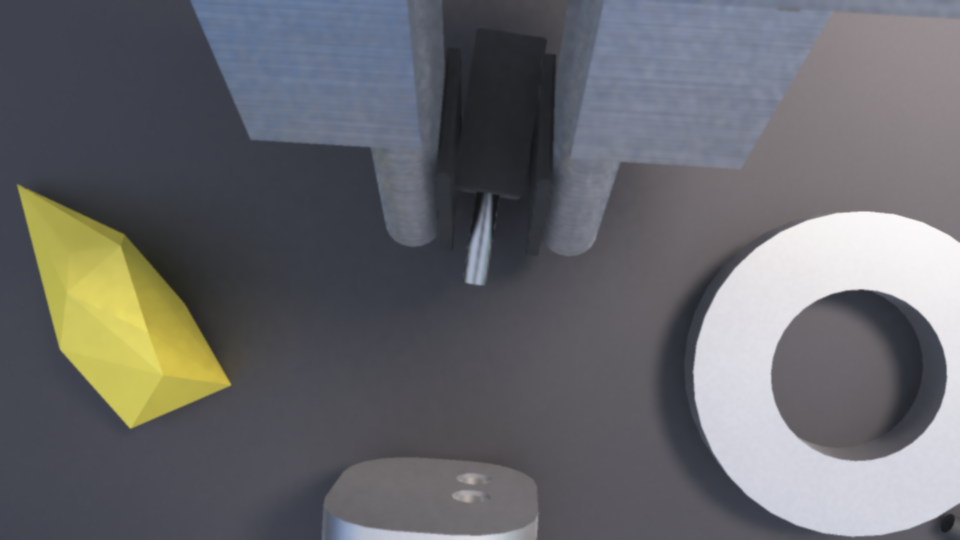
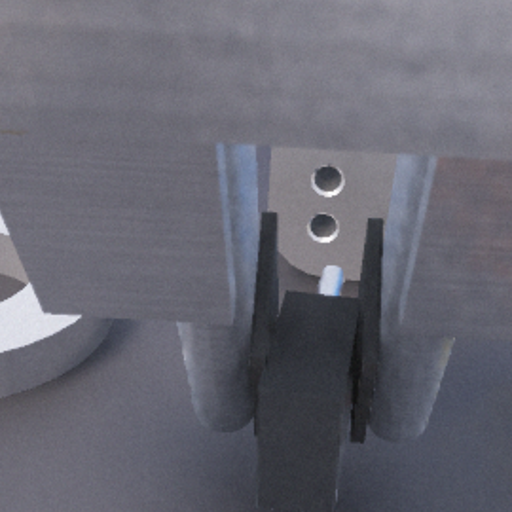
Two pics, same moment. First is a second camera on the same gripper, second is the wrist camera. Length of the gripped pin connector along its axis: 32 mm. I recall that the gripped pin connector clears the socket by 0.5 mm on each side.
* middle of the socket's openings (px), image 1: [472, 487]
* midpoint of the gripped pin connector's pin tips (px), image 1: [474, 280]
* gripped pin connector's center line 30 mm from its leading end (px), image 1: [508, 63]
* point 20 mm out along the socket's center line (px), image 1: [481, 345]
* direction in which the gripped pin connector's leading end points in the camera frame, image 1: [-0.15, 0.99, 0.06]
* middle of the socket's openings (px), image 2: [325, 204]
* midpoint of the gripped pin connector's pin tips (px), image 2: [330, 302]
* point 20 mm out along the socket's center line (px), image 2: [321, 268]
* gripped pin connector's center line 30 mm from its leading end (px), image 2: [300, 442]
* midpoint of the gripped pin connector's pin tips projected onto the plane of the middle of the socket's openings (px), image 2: [334, 204]
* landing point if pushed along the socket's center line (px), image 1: [462, 486]
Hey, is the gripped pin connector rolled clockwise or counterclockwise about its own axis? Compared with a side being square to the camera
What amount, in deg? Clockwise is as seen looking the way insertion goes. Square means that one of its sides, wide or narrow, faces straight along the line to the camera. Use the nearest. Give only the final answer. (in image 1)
0°
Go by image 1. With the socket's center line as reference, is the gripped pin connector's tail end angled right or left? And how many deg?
right, 5°
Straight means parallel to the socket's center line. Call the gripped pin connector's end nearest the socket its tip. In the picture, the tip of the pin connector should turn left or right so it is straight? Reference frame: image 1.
right
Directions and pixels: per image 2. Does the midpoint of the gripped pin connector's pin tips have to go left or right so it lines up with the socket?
left
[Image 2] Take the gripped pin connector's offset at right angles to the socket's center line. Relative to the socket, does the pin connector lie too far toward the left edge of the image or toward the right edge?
It lies too far toward the right edge.
